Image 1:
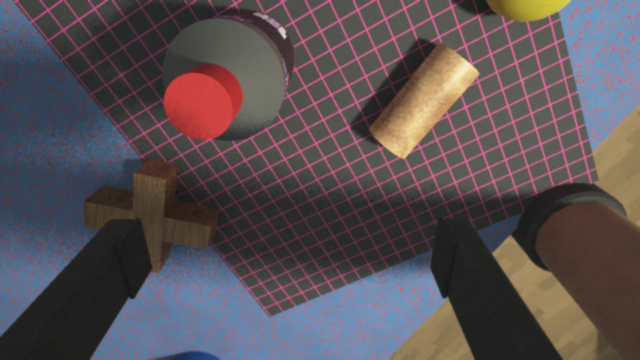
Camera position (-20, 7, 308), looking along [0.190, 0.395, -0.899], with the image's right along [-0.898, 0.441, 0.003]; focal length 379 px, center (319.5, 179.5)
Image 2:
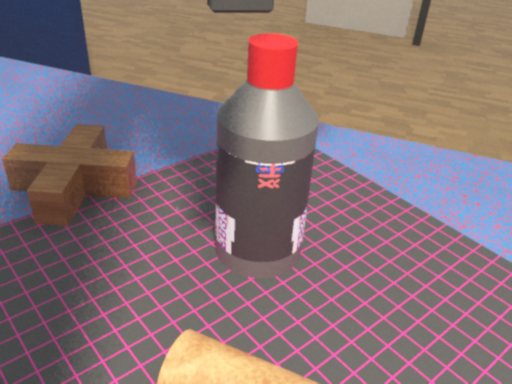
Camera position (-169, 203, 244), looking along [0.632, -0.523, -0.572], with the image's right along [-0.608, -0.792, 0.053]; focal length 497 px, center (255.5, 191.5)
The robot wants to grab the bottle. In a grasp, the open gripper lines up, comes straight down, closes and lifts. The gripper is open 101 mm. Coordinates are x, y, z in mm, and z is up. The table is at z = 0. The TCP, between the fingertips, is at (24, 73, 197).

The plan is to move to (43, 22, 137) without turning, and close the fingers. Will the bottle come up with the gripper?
Yes

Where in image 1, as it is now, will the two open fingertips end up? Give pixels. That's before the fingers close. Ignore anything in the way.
(95, 97) and (320, 96)

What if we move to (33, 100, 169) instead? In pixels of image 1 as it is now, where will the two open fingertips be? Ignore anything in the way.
(193, 258) and (417, 258)

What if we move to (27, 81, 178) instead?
(171, 233) and (419, 233)

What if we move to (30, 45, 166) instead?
(122, 151) and (374, 151)

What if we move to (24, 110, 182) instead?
(214, 285) and (451, 285)

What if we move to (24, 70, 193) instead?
(146, 230) and (427, 230)

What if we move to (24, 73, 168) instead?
(175, 202) and (414, 202)
